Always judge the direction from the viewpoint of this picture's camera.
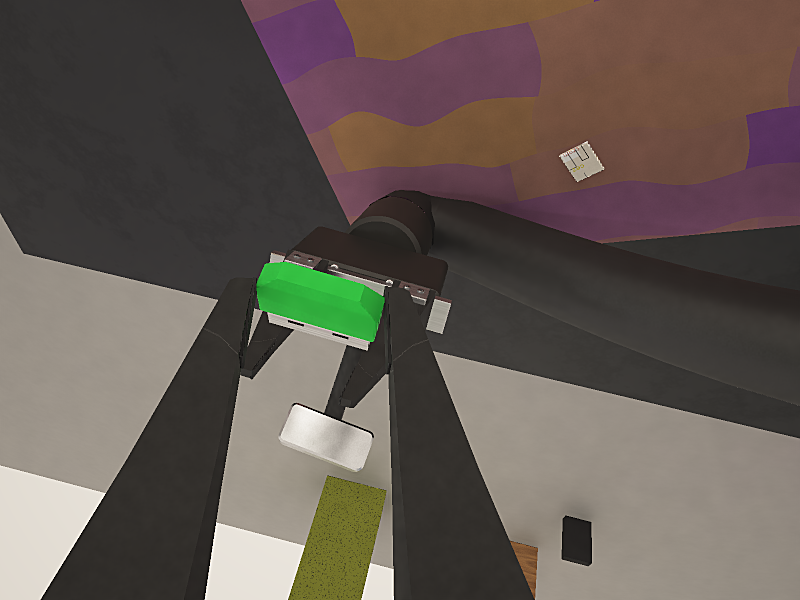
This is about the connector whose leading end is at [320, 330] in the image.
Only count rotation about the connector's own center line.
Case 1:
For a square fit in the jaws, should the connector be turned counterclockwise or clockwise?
Counterclockwise

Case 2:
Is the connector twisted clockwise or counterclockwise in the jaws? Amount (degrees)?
Clockwise, 15 deg
